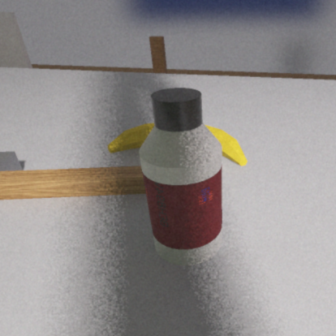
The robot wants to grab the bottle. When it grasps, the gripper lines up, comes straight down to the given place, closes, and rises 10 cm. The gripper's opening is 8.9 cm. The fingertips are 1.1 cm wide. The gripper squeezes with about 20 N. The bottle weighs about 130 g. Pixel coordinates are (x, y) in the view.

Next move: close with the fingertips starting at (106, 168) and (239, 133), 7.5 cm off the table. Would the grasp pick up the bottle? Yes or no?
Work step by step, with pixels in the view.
Way in: clear.
The fingers overlap it by 3.4 cm from their tips.
Width at the pads: 4.9 cm
Once gripped, the pads press on it head-on.
Weight: about 130 g
Center of mass: (184, 188), 0.1 cm horizontally from the middle of where it's gripped
The pads can hold that.
Answer: Yes
